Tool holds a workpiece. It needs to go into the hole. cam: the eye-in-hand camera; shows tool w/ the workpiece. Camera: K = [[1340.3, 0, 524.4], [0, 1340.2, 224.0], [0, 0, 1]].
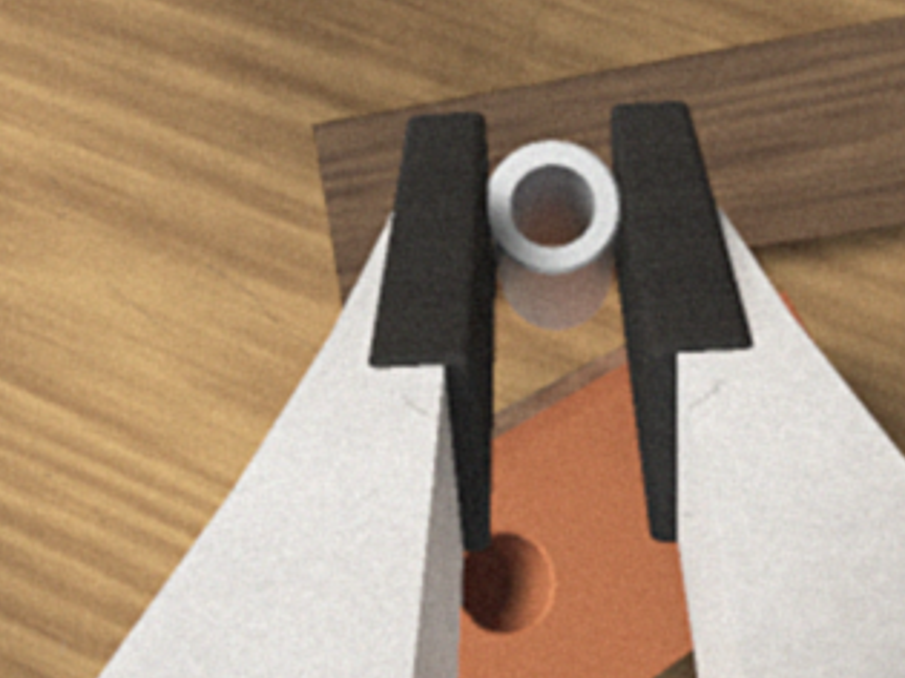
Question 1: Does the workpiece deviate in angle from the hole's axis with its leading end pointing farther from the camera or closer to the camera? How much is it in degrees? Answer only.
Farther, 20.1 degrees
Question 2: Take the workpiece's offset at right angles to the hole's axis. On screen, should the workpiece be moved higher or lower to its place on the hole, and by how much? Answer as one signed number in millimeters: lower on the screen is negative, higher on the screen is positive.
-31 mm
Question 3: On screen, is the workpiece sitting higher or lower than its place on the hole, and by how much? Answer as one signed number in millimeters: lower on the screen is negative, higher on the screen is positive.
+31 mm
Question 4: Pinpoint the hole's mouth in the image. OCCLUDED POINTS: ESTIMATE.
(506, 582)
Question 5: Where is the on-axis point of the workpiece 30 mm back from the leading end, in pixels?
(552, 207)
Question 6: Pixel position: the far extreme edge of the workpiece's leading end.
(607, 259)
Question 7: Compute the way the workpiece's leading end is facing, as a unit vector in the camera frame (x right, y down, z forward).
[0.03, 0.23, 0.97]
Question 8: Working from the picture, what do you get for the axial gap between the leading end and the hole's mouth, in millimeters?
29 mm
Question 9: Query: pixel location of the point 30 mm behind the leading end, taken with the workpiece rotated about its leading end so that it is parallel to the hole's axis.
(678, 201)
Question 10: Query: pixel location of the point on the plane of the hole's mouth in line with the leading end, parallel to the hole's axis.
(477, 325)
